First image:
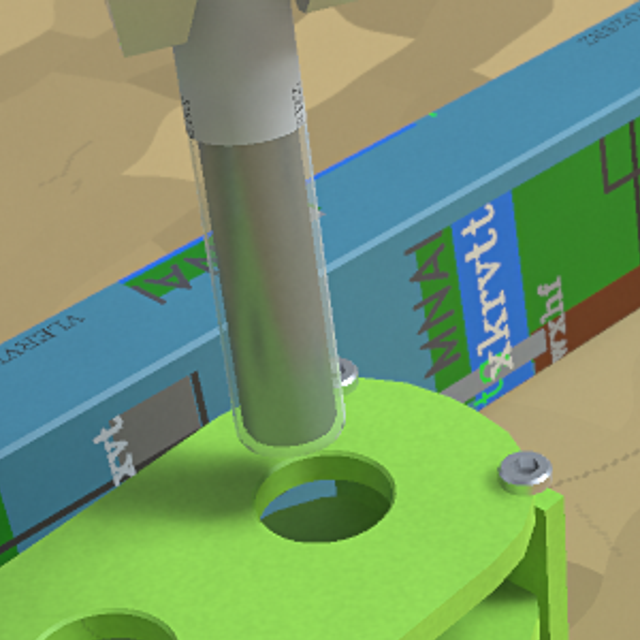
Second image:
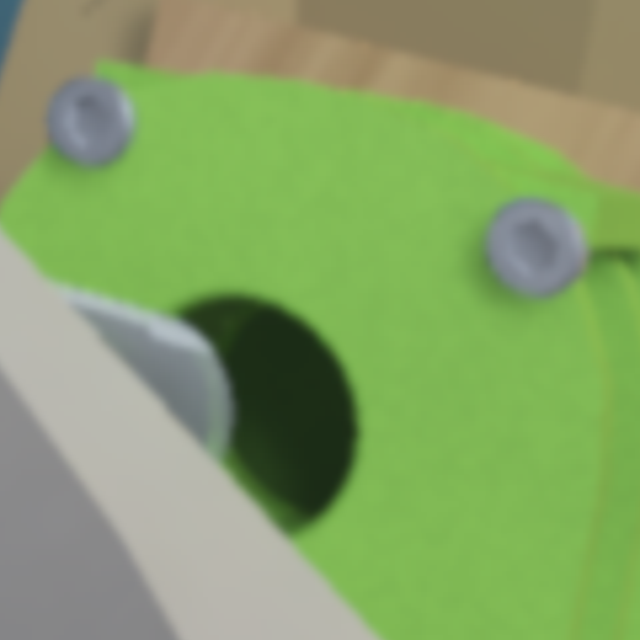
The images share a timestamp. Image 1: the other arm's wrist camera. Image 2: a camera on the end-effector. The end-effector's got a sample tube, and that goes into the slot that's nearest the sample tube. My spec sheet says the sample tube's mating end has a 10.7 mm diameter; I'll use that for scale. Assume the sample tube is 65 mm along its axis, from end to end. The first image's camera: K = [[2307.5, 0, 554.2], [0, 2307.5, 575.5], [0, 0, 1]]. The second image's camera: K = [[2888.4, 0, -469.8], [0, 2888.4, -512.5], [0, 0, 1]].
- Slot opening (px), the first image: [323, 495]
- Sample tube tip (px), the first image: [292, 433]
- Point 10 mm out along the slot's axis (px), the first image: [313, 415]
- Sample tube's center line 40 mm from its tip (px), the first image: [233, 34]
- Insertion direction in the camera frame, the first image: [0.03, 0.75, 0.67]
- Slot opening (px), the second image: [235, 419]
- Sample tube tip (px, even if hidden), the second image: [148, 412]
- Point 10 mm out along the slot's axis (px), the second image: [182, 428]
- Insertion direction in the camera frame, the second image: [0.50, 0.22, 0.84]
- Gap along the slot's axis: 6 mm
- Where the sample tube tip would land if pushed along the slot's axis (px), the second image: [183, 406]
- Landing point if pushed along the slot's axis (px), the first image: [298, 484]

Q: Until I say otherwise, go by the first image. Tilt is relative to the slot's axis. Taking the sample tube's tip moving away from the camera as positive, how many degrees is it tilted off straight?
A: -10.2°

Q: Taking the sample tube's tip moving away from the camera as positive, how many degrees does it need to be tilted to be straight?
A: 10.2°

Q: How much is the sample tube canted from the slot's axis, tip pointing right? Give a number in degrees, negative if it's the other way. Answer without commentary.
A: 1.0

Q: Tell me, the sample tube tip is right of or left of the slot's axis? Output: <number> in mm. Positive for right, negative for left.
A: -2

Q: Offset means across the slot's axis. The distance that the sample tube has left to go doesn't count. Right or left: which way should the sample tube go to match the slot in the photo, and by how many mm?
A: Right, 2 mm

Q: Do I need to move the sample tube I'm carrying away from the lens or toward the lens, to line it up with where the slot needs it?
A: I need to move it toward the lens.

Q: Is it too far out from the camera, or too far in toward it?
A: Too far out from the camera, 2 mm.
